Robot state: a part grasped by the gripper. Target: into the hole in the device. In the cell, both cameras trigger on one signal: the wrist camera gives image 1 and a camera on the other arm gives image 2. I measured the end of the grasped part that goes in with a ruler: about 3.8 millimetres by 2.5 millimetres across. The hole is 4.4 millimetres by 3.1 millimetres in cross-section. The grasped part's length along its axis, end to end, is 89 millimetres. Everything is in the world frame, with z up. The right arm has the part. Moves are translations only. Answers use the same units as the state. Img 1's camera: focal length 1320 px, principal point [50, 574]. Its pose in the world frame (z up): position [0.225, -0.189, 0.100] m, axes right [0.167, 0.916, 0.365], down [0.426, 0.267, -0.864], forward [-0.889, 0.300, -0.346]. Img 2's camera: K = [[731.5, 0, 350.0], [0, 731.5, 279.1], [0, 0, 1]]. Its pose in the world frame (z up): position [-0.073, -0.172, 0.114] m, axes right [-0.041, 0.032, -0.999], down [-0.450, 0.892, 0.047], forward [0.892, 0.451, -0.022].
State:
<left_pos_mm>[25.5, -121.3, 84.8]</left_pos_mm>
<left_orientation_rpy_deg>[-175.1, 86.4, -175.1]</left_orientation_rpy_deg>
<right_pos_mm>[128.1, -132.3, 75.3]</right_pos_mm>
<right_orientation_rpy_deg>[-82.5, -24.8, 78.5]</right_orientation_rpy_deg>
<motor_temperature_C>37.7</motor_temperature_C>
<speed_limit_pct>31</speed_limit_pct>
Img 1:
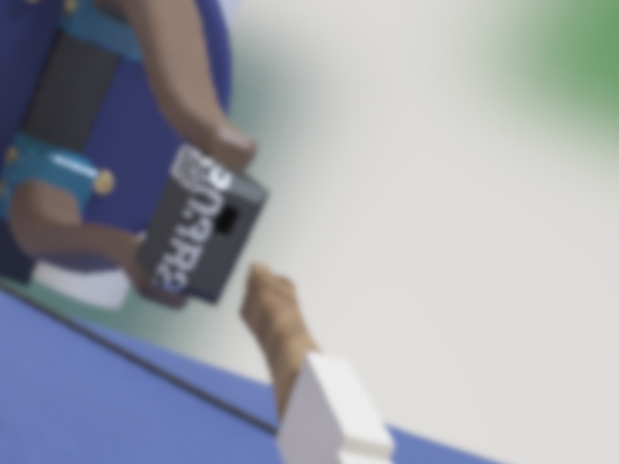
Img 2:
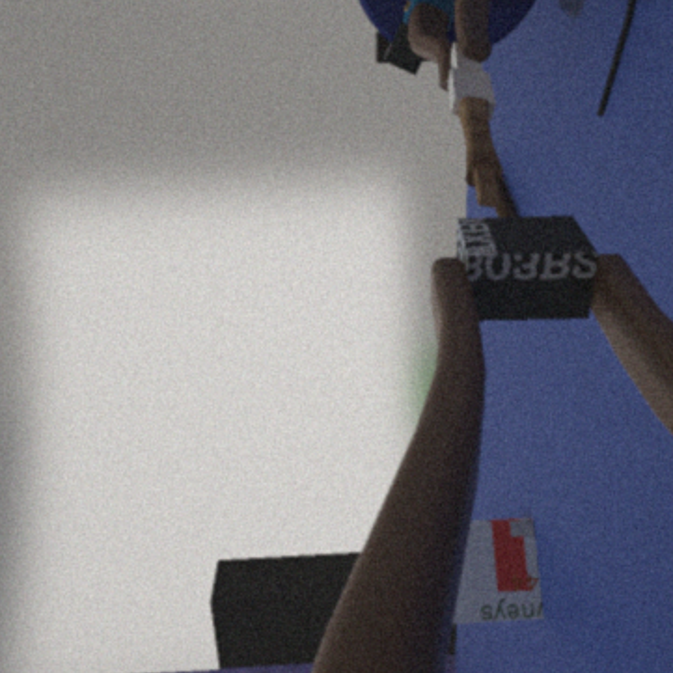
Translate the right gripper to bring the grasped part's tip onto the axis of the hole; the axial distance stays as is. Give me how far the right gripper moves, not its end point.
[0.2, 0.0, 2.5]
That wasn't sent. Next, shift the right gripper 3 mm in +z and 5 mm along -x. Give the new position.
[123.1, -132.3, 78.3]
